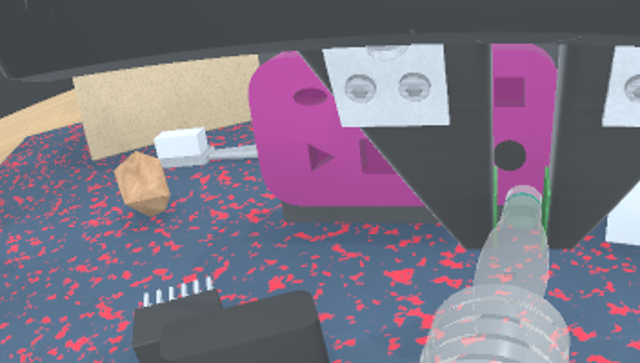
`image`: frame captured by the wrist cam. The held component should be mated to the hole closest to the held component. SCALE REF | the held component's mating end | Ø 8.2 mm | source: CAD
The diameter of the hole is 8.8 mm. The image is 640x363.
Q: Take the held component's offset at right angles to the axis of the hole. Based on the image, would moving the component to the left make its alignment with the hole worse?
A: No

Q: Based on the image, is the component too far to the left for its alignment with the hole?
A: No

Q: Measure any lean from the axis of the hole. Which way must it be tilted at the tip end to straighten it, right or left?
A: left

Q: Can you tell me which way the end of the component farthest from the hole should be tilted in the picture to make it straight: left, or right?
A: Right
